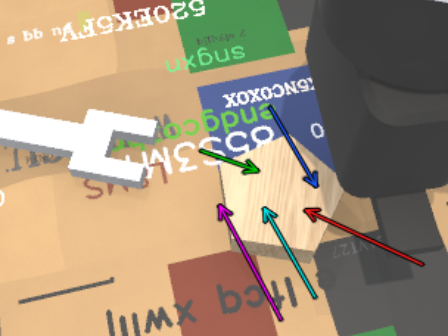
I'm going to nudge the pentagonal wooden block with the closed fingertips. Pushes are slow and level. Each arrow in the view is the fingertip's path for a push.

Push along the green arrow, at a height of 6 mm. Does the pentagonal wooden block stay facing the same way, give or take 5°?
No.
